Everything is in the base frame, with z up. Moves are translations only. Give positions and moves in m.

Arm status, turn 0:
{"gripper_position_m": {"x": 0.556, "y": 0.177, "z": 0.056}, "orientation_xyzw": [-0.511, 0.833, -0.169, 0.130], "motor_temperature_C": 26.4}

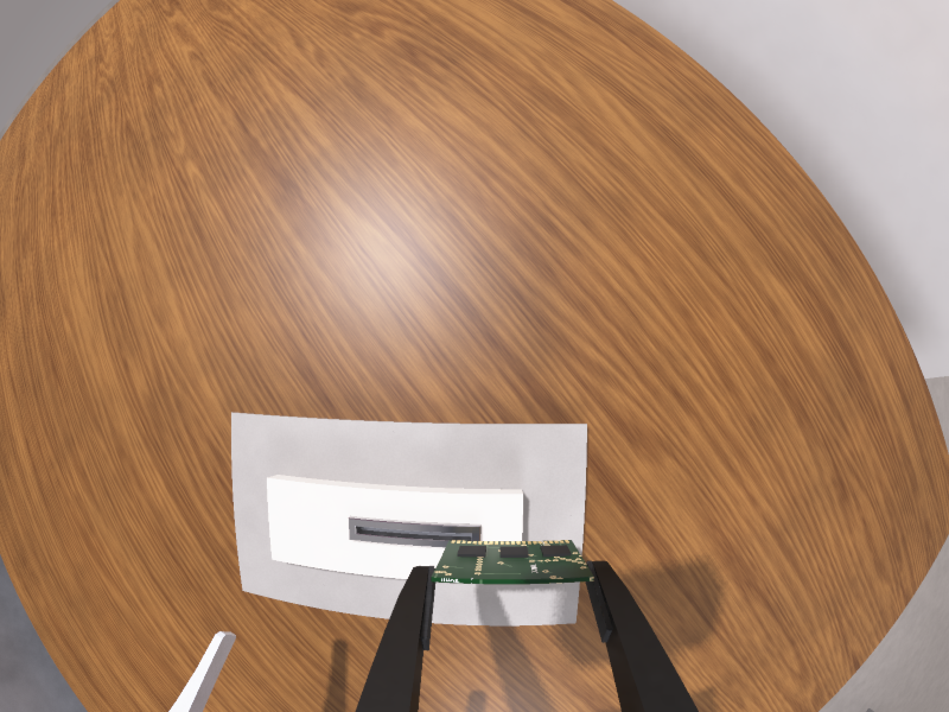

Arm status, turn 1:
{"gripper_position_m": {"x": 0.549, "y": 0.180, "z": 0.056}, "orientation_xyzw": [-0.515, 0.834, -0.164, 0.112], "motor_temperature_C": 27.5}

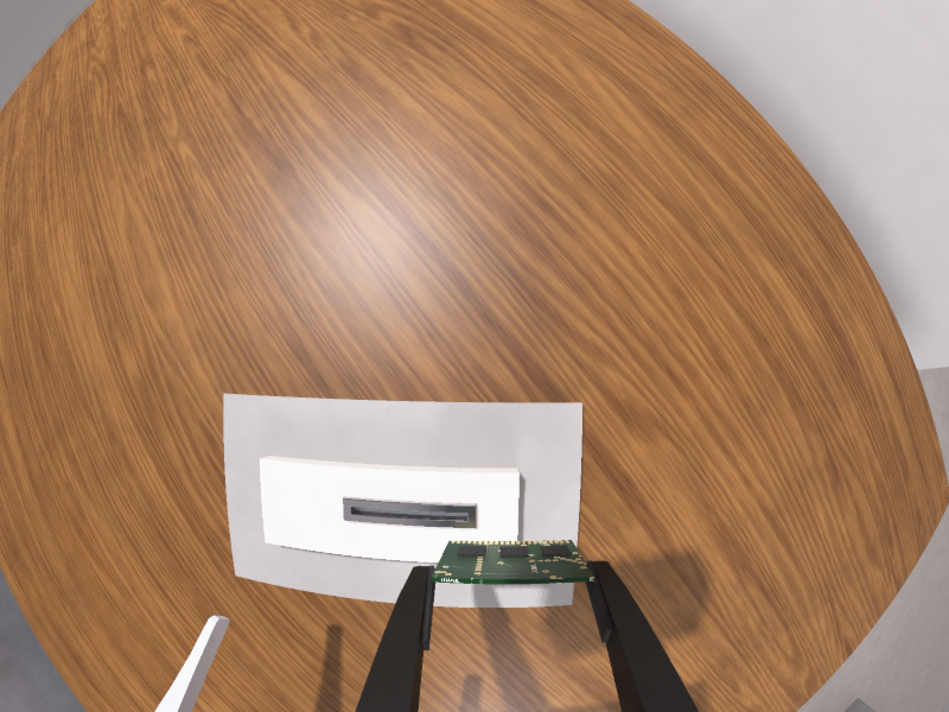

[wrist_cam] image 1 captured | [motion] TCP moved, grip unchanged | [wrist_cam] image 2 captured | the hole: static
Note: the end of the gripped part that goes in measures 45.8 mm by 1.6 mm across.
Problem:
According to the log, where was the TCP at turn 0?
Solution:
{"x": 0.556, "y": 0.177, "z": 0.056}
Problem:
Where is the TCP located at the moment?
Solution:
{"x": 0.549, "y": 0.180, "z": 0.056}
